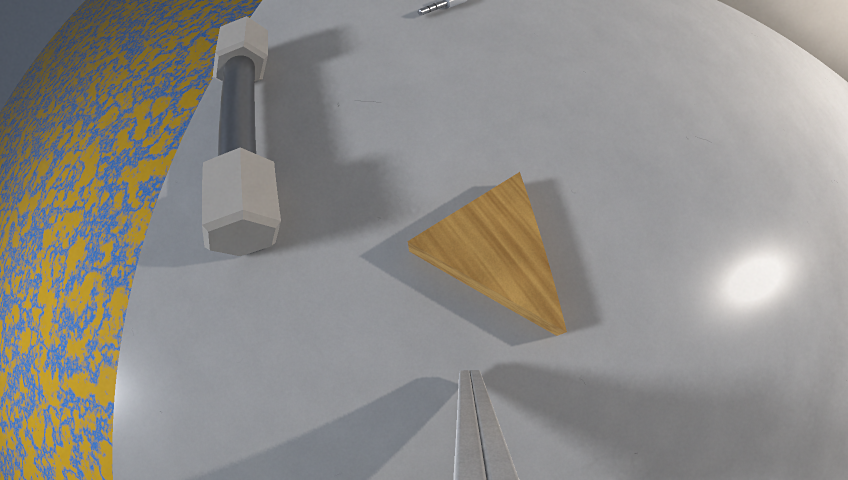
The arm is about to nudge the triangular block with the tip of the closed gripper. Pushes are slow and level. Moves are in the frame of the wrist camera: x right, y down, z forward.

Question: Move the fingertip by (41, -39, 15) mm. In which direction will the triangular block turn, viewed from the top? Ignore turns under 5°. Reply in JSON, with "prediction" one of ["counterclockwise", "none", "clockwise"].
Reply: {"prediction": "counterclockwise"}
